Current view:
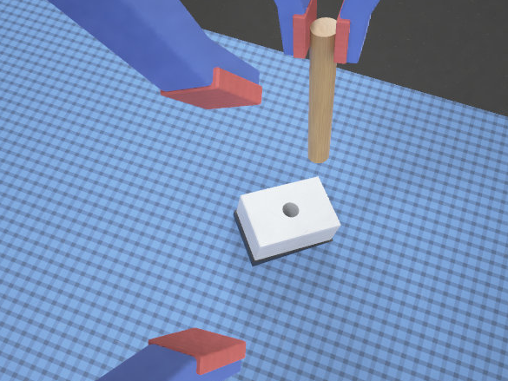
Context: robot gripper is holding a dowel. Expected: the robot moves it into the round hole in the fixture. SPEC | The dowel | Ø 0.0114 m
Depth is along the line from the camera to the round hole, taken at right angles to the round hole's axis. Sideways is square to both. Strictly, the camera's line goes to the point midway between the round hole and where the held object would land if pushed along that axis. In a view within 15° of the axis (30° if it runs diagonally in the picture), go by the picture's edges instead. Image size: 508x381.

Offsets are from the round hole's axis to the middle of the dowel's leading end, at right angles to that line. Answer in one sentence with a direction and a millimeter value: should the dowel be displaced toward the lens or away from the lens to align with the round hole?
It should be displaced 6.6 mm away from the lens.
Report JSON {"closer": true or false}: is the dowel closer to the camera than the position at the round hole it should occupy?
{"closer": true}
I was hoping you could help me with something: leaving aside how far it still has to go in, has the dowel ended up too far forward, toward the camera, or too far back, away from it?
forward
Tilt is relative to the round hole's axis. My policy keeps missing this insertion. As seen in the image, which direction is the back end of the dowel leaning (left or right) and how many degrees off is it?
Left, 14 degrees
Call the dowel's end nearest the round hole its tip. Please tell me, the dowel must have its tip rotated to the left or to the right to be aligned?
To the left.
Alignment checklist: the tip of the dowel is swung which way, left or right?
right
